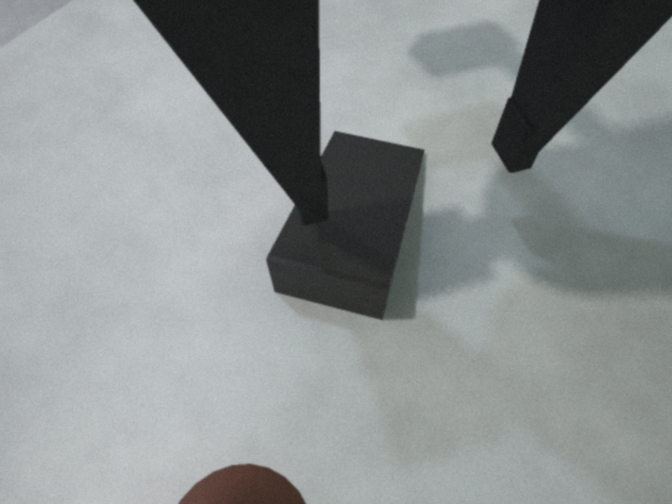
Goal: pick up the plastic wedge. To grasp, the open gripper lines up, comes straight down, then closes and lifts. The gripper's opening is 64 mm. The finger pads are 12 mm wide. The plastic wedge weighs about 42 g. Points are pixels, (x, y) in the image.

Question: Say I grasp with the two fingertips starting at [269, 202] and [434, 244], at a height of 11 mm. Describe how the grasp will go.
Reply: It's held firmly, and lifts cleanly.
